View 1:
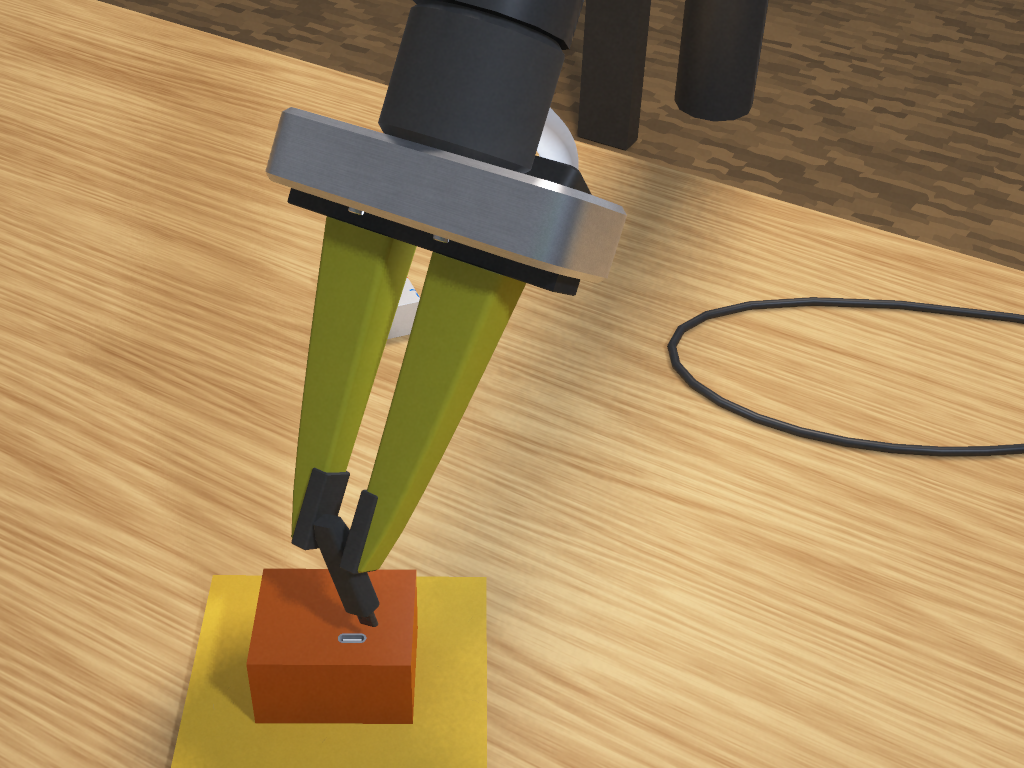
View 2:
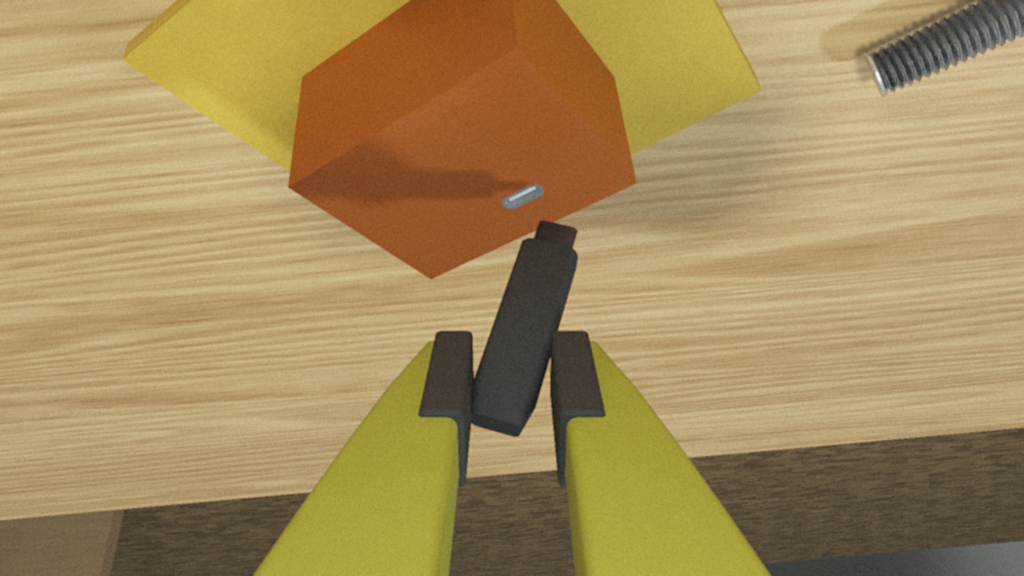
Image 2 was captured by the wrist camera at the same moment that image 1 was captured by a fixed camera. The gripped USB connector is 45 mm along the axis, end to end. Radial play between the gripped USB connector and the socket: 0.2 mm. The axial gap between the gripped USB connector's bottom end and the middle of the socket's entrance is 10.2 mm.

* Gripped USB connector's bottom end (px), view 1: (369, 623)
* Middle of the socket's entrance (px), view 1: (352, 638)
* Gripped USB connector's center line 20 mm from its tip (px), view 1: (351, 579)
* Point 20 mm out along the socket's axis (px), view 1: (349, 600)
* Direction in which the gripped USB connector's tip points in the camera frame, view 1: [0.27, 0.85, 0.44]
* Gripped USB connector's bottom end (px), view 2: (558, 226)
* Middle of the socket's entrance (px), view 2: (522, 196)
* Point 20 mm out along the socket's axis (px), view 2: (530, 273)
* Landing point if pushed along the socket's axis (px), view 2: (553, 188)
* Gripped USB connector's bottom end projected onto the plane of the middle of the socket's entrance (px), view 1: (370, 642)

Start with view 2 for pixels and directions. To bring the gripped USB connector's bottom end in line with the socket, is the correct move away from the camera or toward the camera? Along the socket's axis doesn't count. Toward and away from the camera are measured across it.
Away

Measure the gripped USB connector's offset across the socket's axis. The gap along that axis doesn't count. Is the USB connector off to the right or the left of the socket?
It's off to the right.

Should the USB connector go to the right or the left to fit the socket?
It should go to the left.

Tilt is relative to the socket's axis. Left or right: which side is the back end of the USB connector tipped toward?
Left

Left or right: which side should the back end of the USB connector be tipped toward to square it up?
Right

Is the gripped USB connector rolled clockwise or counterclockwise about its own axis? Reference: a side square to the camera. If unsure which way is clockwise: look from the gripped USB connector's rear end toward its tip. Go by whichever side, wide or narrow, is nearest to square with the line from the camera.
Counterclockwise

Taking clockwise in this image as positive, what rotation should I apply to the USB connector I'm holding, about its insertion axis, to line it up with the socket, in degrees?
-35°

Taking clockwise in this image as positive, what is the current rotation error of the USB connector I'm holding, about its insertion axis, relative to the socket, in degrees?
+35°

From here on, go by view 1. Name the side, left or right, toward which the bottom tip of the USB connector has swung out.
right

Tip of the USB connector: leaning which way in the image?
Right
